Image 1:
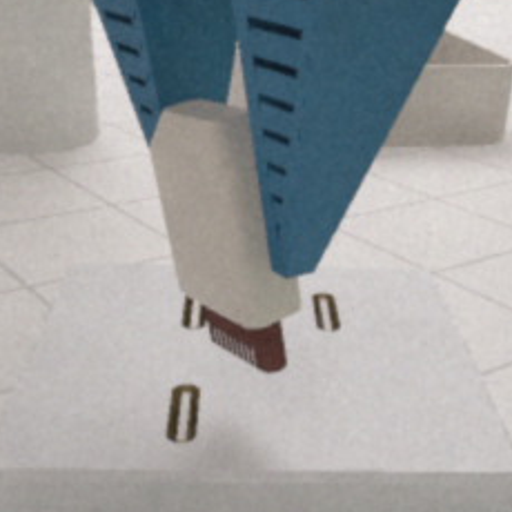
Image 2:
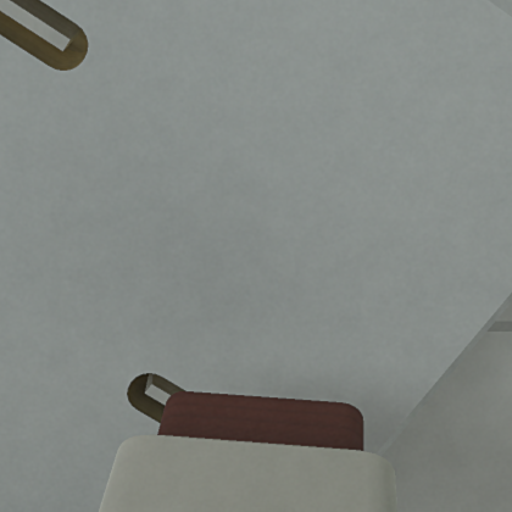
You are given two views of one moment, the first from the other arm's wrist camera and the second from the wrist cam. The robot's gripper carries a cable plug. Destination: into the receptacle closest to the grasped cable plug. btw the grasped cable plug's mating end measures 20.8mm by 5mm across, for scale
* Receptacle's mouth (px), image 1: x=183, y=411
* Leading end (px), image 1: x=248, y=352
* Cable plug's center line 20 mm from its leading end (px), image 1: x=228, y=244
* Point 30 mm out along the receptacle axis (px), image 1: x=178, y=256
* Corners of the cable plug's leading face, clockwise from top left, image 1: x=206, y=339, x=229, y=330, x=292, y=365, x=268, y=376
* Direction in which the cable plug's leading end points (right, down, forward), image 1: [0.14, 0.81, 0.57]
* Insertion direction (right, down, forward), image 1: [-0.03, 0.83, 0.56]
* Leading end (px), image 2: x=263, y=414
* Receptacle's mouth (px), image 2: x=206, y=426
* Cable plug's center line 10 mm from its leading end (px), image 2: x=254, y=482
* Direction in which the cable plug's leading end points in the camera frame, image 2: [0.10, -0.45, 0.89]
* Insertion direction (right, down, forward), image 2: [0.01, -0.32, 0.95]
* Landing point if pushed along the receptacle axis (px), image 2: x=263, y=355
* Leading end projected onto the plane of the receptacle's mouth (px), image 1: x=247, y=413
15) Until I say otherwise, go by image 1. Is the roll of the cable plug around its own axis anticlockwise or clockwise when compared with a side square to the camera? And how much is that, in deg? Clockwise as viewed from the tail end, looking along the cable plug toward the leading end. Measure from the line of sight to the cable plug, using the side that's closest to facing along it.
29° anticlockwise
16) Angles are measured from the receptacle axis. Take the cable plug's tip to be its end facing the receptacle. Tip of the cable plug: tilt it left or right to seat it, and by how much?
Left by 10°
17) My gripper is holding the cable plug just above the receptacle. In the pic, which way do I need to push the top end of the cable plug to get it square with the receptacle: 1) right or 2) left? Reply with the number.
1
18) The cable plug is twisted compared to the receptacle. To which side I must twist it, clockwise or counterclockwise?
Clockwise
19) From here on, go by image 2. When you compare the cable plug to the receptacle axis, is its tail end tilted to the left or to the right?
Left
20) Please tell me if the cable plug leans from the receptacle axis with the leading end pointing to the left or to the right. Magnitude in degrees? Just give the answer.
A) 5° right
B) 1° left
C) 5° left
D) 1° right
A
